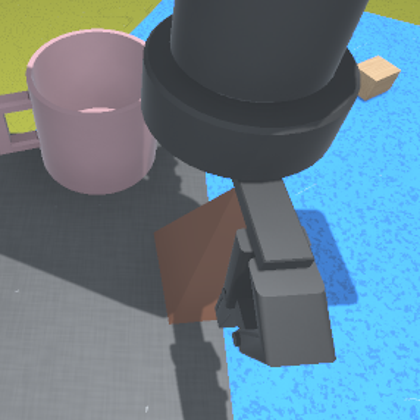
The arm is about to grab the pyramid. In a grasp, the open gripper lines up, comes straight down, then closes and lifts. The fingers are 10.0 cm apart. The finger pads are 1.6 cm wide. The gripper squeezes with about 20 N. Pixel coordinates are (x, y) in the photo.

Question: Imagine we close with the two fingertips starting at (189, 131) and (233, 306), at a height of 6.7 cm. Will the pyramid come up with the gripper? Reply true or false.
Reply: true
